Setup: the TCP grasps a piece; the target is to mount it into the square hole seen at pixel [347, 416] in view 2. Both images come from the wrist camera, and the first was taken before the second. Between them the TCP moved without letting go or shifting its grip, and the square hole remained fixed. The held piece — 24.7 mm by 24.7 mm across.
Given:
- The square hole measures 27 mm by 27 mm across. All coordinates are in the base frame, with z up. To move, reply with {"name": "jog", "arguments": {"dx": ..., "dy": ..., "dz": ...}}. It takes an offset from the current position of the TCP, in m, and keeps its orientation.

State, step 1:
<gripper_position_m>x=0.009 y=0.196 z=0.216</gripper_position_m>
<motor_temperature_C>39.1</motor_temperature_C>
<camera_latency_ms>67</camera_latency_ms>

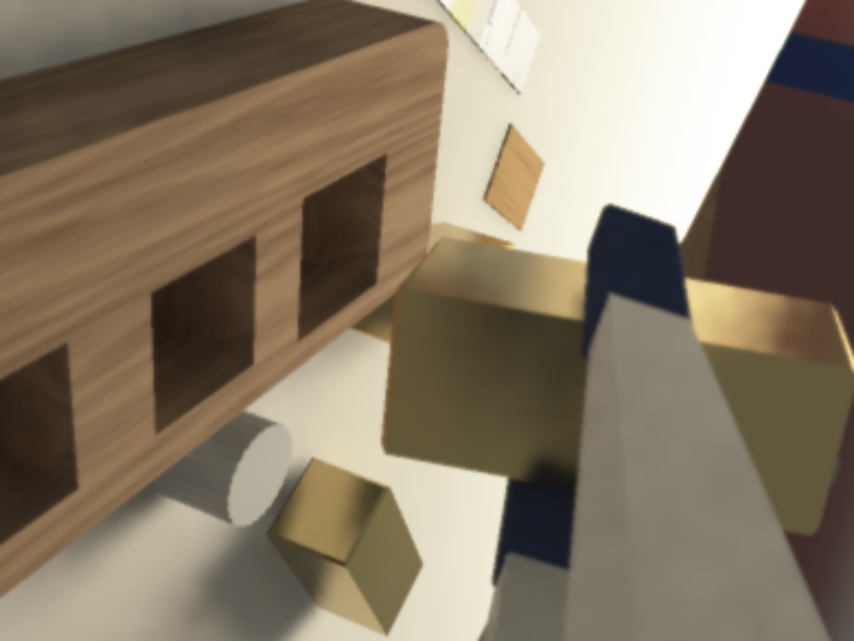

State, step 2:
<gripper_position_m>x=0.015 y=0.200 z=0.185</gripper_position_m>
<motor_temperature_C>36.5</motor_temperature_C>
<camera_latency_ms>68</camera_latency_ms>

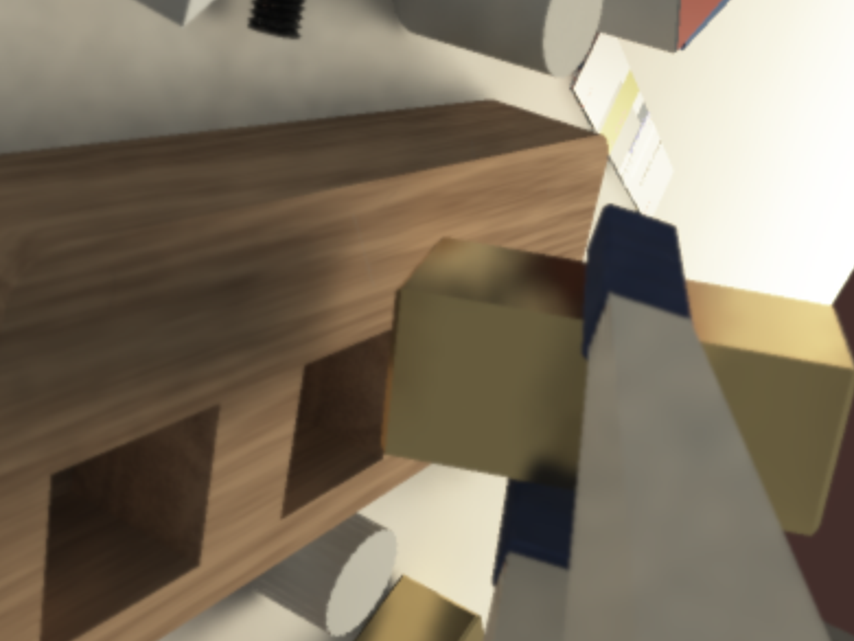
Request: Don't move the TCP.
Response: {"name": "jog", "arguments": {"dx": 0.000, "dy": 0.000, "dz": 0.000}}
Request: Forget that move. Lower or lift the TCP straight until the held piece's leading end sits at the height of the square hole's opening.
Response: {"name": "jog", "arguments": {"dx": 0.000, "dy": 0.000, "dz": -0.013}}
